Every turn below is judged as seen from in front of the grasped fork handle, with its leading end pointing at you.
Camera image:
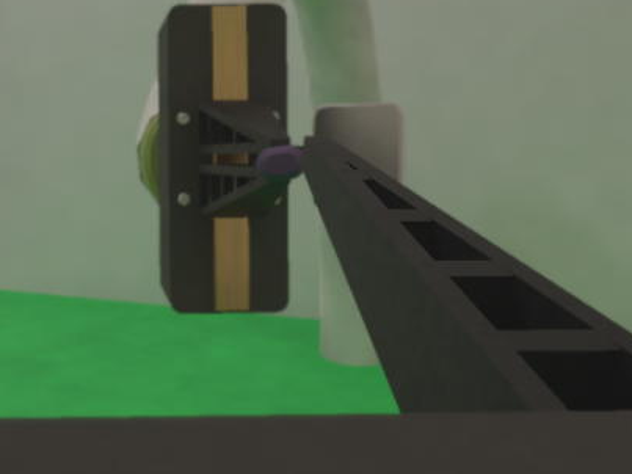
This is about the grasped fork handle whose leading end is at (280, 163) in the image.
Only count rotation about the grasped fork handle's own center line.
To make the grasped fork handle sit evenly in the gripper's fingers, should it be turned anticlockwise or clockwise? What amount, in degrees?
8° clockwise

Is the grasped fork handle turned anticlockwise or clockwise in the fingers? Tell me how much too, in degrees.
8° anticlockwise

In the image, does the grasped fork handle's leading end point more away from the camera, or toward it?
Toward
